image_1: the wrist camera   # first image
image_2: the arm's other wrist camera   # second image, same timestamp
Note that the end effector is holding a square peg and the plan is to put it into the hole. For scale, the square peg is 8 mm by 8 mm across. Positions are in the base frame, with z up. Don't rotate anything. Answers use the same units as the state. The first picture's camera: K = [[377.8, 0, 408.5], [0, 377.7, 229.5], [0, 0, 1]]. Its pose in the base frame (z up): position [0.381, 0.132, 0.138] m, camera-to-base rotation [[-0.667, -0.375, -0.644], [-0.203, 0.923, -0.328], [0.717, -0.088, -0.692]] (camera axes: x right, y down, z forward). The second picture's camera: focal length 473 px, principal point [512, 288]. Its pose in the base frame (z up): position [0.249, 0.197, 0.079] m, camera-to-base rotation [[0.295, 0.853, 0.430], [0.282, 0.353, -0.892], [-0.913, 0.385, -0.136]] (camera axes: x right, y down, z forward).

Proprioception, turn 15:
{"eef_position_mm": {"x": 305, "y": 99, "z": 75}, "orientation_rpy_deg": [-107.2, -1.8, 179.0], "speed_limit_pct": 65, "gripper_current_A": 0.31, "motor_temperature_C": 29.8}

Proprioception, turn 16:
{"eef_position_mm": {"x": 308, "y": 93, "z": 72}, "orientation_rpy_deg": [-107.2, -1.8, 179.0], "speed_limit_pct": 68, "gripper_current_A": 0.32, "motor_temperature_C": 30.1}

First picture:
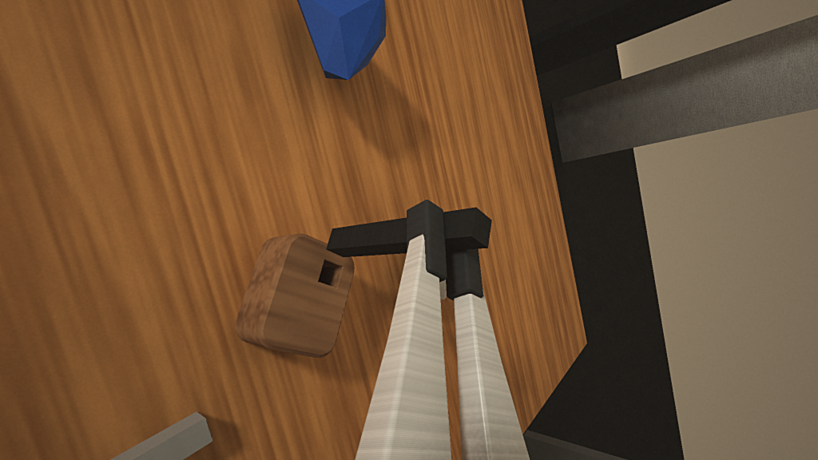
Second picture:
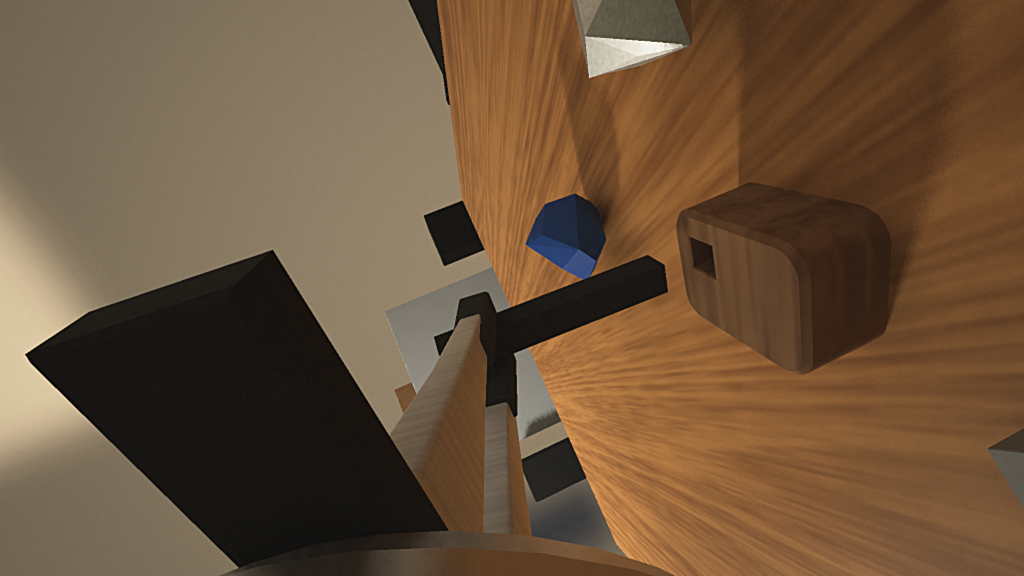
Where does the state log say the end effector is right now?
{"x": 308, "y": 93, "z": 72}
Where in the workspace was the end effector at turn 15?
{"x": 305, "y": 99, "z": 75}
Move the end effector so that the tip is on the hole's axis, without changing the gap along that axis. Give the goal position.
{"x": 303, "y": 103, "z": 72}
